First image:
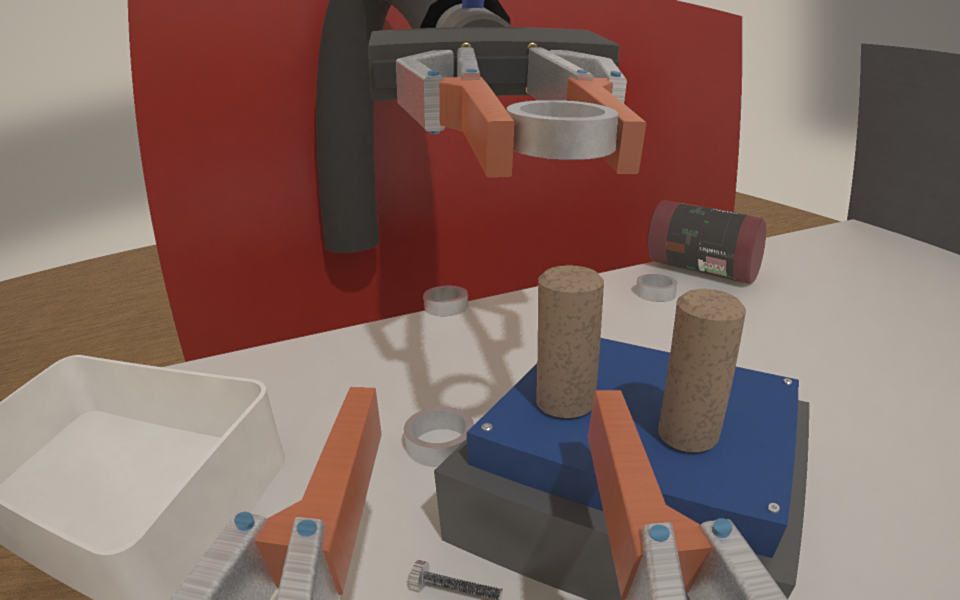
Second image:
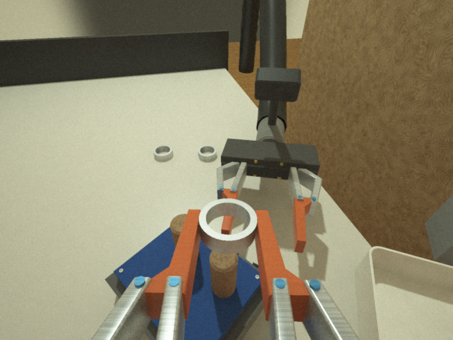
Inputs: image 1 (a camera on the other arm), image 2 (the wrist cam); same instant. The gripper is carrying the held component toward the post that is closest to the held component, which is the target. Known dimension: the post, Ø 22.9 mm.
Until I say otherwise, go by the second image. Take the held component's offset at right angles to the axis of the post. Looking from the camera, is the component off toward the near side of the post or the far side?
Near side
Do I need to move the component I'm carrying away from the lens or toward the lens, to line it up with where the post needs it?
I need to move it away from the lens.
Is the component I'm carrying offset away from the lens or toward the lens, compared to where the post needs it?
It's offset toward the lens.
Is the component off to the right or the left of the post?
It's off to the right.
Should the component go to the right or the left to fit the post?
It should go to the left.
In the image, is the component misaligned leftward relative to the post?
No
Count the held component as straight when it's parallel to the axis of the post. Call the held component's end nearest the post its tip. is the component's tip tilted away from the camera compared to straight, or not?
no
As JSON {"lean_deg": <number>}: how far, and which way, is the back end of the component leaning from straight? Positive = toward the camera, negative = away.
{"lean_deg": -8}
